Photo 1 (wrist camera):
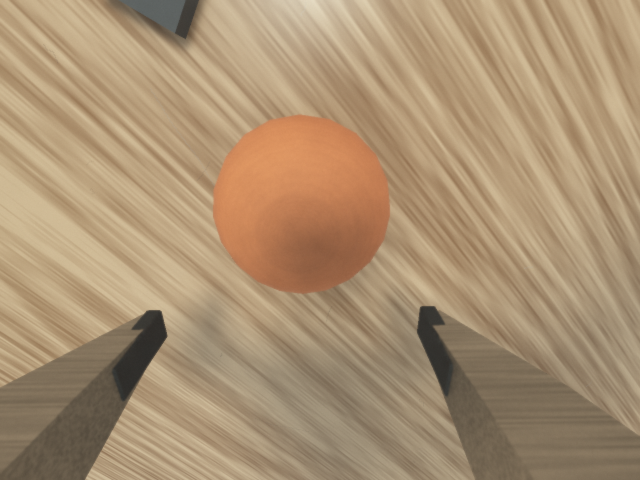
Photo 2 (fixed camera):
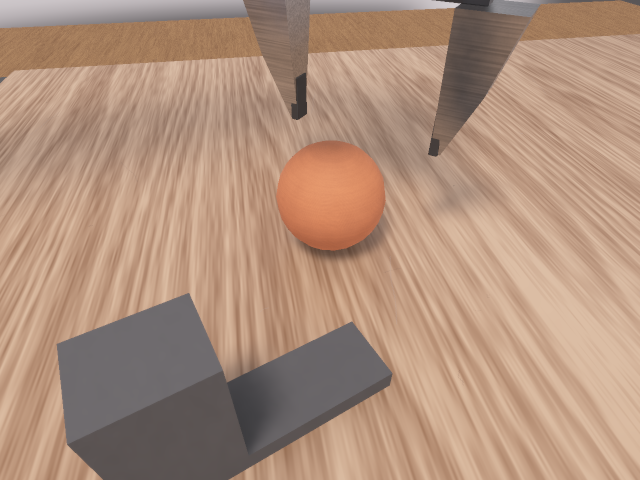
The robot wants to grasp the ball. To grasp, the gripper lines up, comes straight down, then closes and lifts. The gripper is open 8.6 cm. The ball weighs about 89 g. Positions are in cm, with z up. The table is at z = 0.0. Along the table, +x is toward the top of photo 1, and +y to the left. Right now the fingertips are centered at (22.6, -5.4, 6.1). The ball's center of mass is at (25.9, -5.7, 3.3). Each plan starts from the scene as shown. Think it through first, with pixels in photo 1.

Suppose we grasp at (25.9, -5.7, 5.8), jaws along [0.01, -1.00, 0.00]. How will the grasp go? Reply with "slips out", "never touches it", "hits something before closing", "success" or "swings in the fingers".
Open fingertips: (162, 230) and (438, 226)
Their height above the table: 5.8 cm
Way in: clear.
The fingers overlap it by 0.7 cm from their tips.
They meet a corner or a slope.
That's too steep for friction to hold.
Answer: slips out

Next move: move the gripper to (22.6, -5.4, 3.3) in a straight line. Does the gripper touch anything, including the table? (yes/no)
Path of the gripper's tip: (291, 321) to (296, 280)
Height above the table: 6.1 cm to 3.3 cm
Nothing is in the way.
Answer: no

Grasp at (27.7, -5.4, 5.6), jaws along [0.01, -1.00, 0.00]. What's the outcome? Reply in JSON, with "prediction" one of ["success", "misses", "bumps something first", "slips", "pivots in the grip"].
Open fingertips: (140, 170) and (431, 166)
Their height above the table: 5.6 cm
Way in: clear.
The fingers overlap it by 0.6 cm from their tips.
They meet a corner or a slope.
That's too steep for friction to hold.
Answer: {"prediction": "slips"}

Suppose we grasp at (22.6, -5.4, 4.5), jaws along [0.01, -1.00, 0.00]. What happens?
Open fingertips: (183, 297) and (405, 294)
Their height above the table: 4.5 cm
Way in: clear.
The fingers overlap it by 0.5 cm from their tips.
They only catch its edge, so the first finger pushes it aside.
Answer: A finger catches its edge, and pushes it aside.

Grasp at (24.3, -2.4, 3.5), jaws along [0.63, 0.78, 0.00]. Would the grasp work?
Open fingertips: (118, 179) and (305, 305)
Their height above the table: 3.5 cm
Way in: clear.
The fingers overlap it by 1.2 cm from their tips.
They only catch its edge, so the first finger pushes it aside.
Answer: No.
